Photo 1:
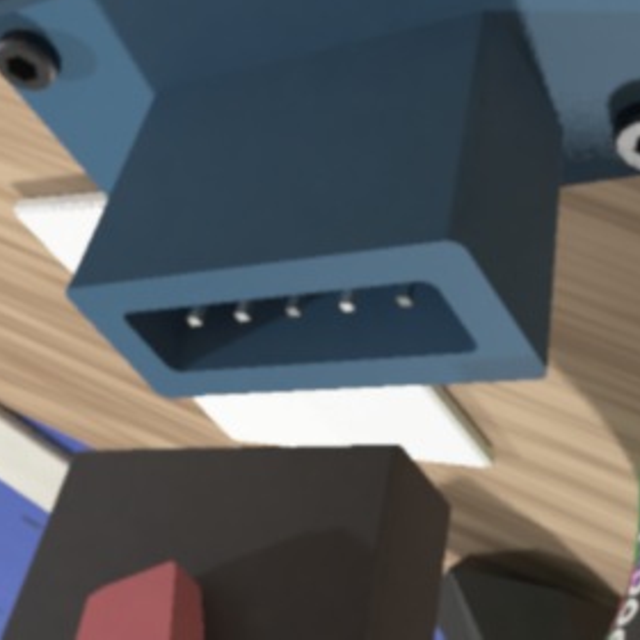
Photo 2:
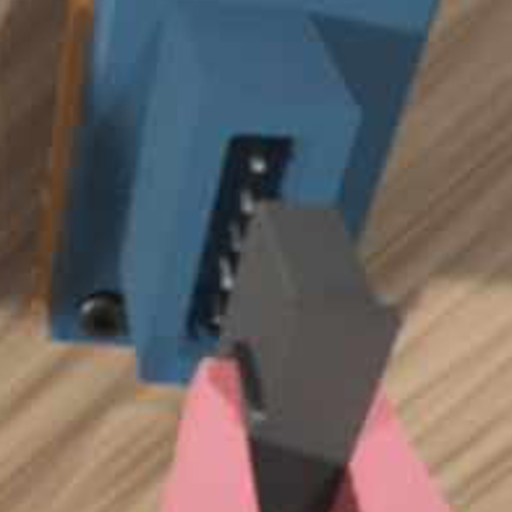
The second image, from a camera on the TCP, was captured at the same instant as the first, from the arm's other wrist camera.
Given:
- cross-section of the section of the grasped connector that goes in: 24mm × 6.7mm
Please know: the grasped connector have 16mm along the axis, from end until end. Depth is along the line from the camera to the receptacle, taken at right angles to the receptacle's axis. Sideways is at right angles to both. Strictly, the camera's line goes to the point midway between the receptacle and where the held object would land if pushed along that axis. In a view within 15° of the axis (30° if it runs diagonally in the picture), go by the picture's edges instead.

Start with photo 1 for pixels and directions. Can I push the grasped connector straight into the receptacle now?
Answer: Yes. It's lined up and straight, so slide it straight in.
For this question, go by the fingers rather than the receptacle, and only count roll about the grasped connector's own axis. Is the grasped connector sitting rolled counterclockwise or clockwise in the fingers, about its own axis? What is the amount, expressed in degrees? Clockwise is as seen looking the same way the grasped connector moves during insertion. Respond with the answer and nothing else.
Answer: 0.0°
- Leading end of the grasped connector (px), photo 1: (249, 474)
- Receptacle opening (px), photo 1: (287, 331)
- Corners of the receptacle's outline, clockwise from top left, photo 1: (117, 313), (432, 279), (483, 352), (172, 373)
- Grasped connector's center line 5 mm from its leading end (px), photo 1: (226, 558)
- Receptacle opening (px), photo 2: (241, 256)
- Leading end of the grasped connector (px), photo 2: (261, 322)
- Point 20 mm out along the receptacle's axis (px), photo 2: (286, 399)
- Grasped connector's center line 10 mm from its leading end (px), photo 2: (286, 399)
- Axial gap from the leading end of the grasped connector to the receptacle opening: 10.0 mm
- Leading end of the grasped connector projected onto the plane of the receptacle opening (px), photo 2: (241, 256)
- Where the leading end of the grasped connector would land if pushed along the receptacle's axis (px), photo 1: (287, 331)
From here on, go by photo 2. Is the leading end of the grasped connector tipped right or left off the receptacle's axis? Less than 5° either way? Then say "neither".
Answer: neither
